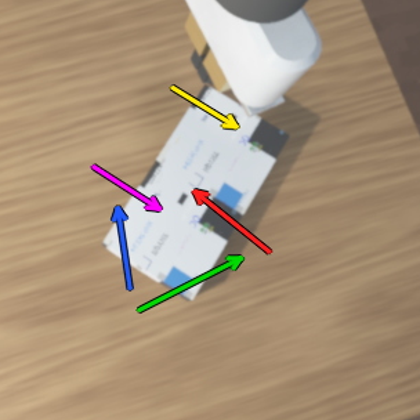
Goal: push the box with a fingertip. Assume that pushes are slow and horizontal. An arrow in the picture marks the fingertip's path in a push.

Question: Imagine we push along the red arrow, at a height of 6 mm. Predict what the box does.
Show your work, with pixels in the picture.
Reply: The push goes from (269, 251) to (195, 191).
In the picture, it goes mostly left.
The center of mass is at (196, 190).
The push's line passes through the center of mass.
Pushing left, through the center of mass, slides it with almost no turn.
Answer: It slides along with almost no turn.
